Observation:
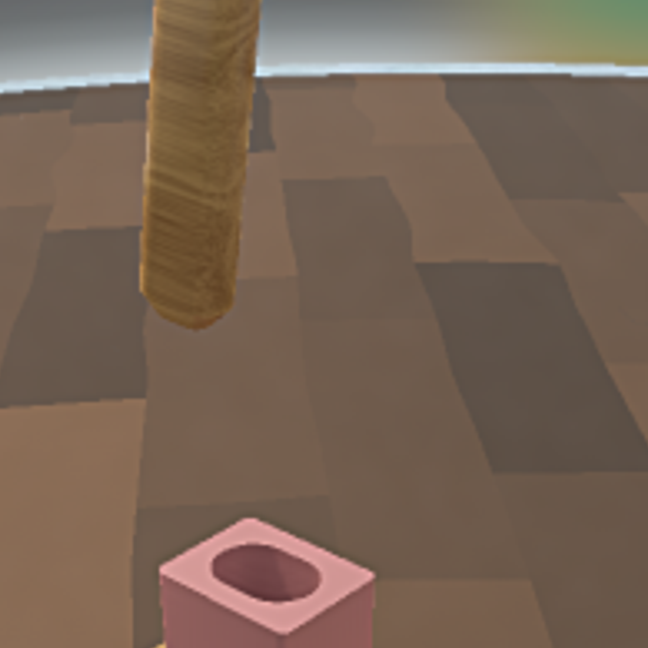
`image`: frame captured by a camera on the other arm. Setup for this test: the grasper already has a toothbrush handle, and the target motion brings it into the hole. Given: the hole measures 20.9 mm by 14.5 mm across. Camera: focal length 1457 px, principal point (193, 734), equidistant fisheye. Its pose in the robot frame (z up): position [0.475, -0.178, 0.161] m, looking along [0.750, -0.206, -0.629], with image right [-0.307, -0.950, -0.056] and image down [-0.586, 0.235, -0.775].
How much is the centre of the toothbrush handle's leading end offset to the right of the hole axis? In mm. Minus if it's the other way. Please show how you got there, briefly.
Leading end at (184, 316), hole at (265, 572)
Gap along the axis ≈ 46.3 mm
Pushed straight in, it lands at (200, 562)
Its miss has a component of 64.4 px left
Scale that way ≈ 5.78 px/mm
Offset = 64.4 / 5.78 = 11.1 mm
=> -11.1
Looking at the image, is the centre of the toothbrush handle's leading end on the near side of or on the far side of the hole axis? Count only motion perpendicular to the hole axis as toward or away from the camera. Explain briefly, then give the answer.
Leading end at (184, 316), hole at (265, 572)
Gap along the axis ≈ 46.3 mm
Pushed straight in, it lands at (200, 562)
Its miss has a component of 13.1 px to the far side
Scale that way ≈ 3.1 px/mm
Offset = 13.1 / 3.1 = 4.2 mm
=> far side
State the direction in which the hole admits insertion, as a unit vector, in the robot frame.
[0.00, 0.00, -1.00]
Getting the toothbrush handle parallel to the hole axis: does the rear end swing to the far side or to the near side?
far side
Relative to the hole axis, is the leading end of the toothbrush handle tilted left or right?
left
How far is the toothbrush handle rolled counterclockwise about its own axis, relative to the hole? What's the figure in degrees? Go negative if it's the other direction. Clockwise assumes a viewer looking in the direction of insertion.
+8
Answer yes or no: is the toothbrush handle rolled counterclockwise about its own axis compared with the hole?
yes
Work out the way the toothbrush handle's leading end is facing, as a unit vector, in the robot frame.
[0.16, 0.07, -0.98]
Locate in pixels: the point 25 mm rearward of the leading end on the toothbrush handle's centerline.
(194, 173)
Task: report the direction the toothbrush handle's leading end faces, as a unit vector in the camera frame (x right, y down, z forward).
[-0.06, 0.69, 0.72]
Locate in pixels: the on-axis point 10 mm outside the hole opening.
(263, 522)
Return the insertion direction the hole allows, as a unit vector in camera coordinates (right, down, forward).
[0.06, 0.78, 0.63]
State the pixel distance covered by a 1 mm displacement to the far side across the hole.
3.1
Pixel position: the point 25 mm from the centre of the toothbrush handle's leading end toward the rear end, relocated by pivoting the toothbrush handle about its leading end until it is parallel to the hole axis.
(175, 166)
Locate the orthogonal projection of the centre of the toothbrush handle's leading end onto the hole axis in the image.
(256, 323)
